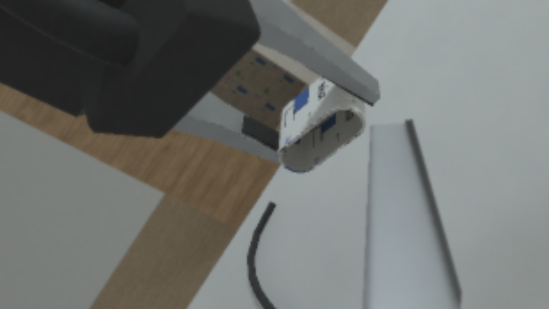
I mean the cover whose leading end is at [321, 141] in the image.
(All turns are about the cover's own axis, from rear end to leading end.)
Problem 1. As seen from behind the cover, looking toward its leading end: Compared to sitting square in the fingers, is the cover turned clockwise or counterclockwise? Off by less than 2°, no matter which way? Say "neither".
Counterclockwise
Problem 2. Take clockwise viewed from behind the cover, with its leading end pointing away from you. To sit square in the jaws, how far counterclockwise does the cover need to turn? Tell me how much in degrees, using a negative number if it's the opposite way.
-7
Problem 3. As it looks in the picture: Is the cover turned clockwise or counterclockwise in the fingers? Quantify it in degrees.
7° clockwise
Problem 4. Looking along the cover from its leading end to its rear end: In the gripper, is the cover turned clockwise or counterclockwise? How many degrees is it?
7° clockwise
